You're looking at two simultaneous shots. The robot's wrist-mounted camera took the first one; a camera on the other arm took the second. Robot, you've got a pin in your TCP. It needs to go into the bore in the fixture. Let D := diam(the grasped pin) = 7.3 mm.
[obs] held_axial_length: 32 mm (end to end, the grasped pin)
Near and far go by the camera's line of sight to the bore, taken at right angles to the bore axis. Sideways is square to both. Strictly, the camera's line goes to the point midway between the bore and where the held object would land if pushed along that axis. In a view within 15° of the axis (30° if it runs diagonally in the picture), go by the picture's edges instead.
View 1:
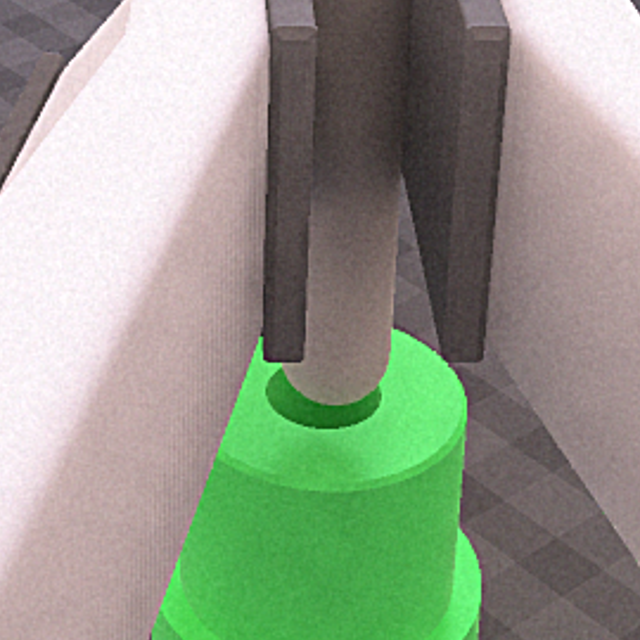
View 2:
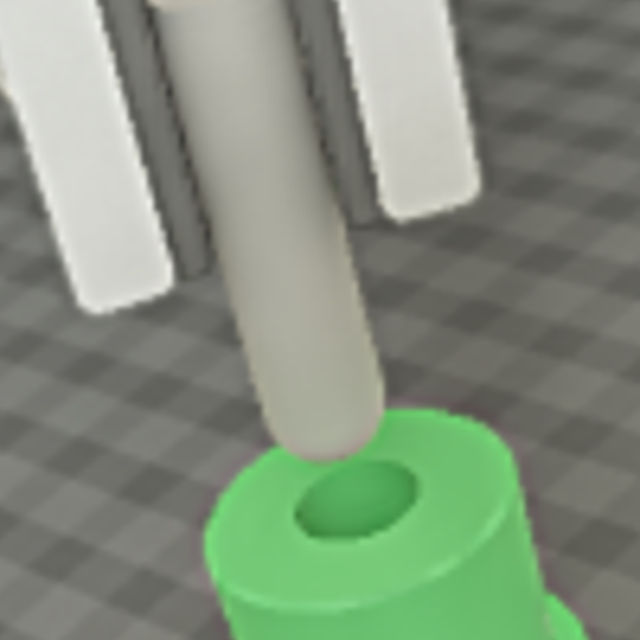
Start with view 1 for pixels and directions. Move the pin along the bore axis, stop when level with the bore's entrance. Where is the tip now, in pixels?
[331, 418]
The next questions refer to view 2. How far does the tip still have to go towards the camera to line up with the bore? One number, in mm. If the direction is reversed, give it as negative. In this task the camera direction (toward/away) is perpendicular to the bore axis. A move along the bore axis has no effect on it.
2.8
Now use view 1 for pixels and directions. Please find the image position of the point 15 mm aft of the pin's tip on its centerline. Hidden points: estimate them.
[341, 198]
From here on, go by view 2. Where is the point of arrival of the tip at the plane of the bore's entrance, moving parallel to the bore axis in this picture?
[345, 477]
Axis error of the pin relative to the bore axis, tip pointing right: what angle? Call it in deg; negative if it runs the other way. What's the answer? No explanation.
0
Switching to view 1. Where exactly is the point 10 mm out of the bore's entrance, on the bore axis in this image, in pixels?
[328, 268]
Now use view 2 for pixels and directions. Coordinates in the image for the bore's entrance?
[357, 500]
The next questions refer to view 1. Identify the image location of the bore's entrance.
[323, 392]
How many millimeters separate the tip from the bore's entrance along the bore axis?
2.1 mm
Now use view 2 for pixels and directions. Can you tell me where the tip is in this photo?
[337, 450]
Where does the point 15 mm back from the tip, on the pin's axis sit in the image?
[279, 239]
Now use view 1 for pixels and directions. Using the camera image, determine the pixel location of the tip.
[332, 393]
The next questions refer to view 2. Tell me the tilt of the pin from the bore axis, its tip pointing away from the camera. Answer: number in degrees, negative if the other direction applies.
0
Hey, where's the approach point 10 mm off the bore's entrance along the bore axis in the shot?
[318, 364]
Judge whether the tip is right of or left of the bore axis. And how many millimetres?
0.3 mm left
